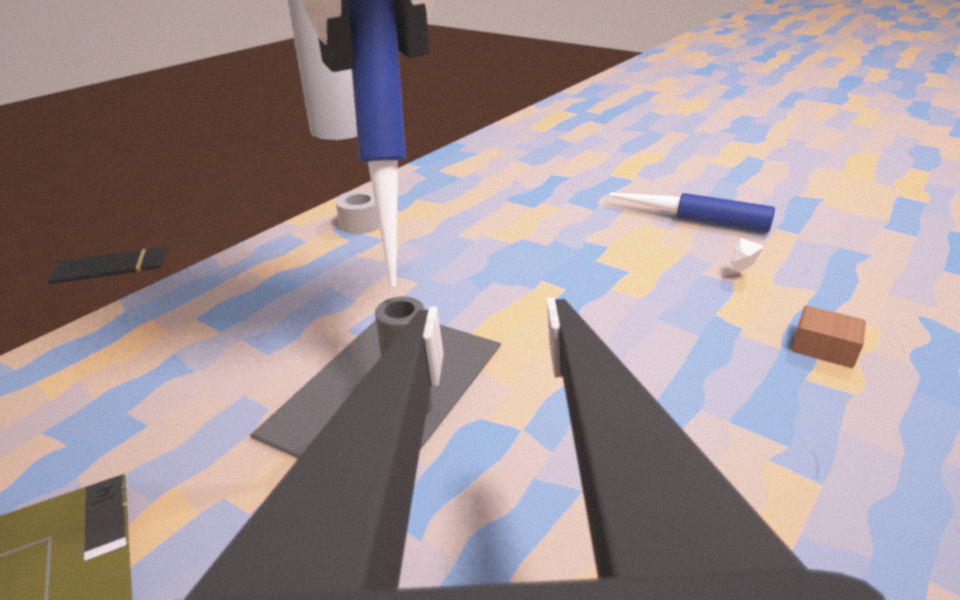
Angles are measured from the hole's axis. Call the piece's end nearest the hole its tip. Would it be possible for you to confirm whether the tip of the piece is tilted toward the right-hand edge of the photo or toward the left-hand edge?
It is tilted toward the left-hand edge.
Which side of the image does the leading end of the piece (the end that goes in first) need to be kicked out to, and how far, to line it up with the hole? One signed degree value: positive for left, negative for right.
-1.8°
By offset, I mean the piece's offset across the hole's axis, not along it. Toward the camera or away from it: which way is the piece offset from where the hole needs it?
Away
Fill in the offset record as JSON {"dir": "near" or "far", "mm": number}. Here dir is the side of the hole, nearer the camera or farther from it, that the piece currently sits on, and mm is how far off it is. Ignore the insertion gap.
{"dir": "far", "mm": 3.6}
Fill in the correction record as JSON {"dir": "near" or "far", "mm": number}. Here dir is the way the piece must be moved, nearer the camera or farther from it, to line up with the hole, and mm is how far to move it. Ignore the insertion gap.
{"dir": "near", "mm": 3.6}
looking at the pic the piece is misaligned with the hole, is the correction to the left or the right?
to the right
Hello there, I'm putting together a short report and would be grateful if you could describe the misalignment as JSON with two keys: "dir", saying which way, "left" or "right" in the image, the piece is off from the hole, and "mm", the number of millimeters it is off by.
{"dir": "left", "mm": 1.5}
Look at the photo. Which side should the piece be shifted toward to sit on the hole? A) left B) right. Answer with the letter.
B
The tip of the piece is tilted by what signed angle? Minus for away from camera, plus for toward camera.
+25.4°
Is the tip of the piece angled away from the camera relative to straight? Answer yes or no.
no
